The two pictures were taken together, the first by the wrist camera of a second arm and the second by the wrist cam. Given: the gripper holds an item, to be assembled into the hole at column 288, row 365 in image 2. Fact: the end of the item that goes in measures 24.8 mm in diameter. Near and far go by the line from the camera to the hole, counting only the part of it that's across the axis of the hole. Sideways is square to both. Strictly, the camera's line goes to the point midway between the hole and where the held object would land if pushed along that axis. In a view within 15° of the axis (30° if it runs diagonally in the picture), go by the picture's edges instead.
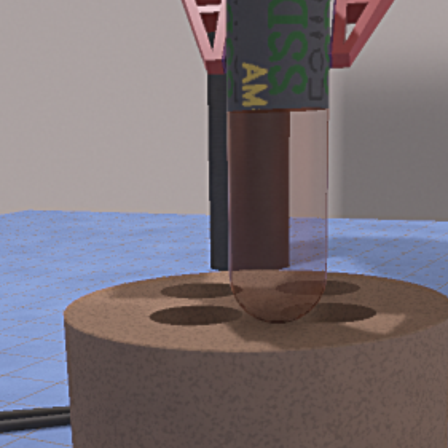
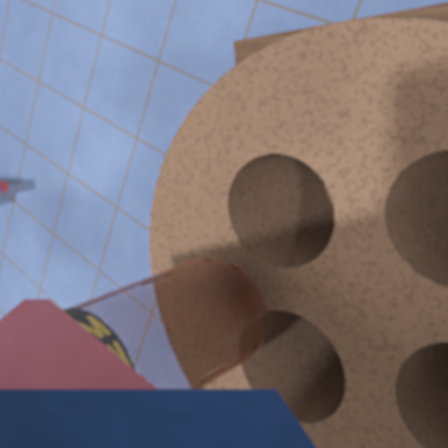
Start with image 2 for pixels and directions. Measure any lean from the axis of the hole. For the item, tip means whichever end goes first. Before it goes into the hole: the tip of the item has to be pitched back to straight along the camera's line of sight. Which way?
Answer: Toward the lens
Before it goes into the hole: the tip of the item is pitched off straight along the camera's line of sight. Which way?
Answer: Away from the lens
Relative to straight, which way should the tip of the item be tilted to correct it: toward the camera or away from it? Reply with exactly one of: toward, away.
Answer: toward
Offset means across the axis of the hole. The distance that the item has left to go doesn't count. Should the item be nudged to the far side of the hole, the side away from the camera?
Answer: No
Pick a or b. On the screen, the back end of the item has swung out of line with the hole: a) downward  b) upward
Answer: a
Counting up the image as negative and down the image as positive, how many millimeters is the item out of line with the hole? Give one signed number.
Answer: -17.8 mm
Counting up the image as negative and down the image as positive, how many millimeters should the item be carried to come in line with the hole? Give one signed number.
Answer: +17.8 mm
